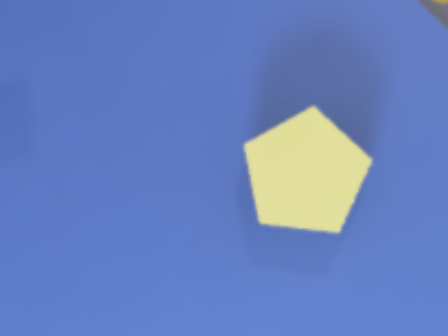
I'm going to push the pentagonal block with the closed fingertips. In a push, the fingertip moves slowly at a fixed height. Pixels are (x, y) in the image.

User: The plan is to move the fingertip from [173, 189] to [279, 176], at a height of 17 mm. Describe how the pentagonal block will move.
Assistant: It slides along with almost no turn.
